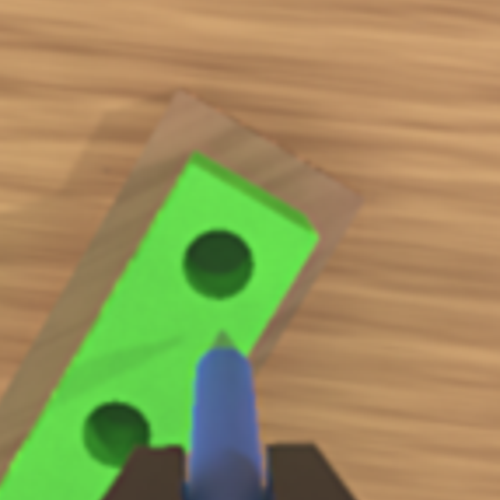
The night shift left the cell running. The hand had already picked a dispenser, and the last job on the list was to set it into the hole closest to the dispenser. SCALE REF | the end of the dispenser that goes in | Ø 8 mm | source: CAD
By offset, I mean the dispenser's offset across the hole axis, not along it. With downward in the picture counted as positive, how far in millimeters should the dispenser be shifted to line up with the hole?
-11.1 mm
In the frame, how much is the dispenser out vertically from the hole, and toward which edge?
11.1 mm, toward the bottom edge
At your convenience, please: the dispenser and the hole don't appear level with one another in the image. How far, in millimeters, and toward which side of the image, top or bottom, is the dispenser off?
Toward the bottom, 11.1 mm
